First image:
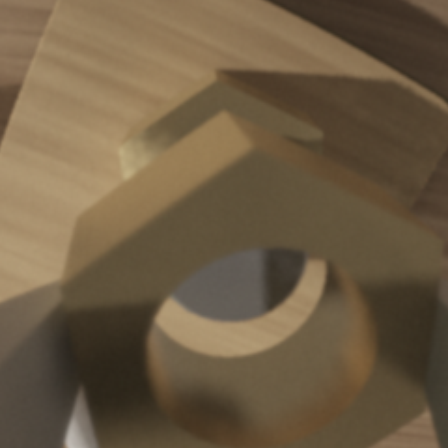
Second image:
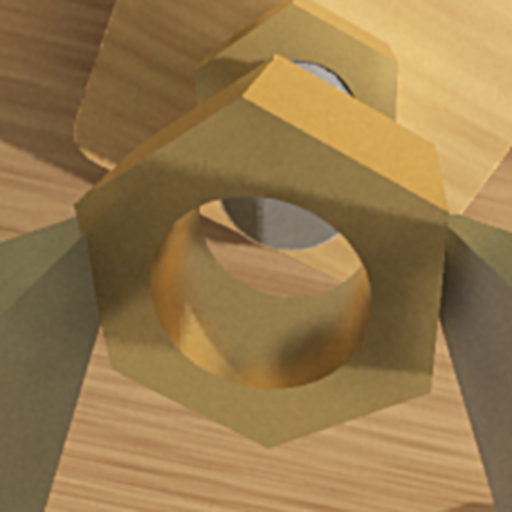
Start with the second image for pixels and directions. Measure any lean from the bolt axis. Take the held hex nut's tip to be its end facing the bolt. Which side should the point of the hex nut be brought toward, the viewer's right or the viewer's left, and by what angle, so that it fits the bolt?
The viewer's left, 6°
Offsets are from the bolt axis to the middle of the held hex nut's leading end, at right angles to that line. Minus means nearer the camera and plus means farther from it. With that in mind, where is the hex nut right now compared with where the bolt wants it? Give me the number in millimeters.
+1.2 mm
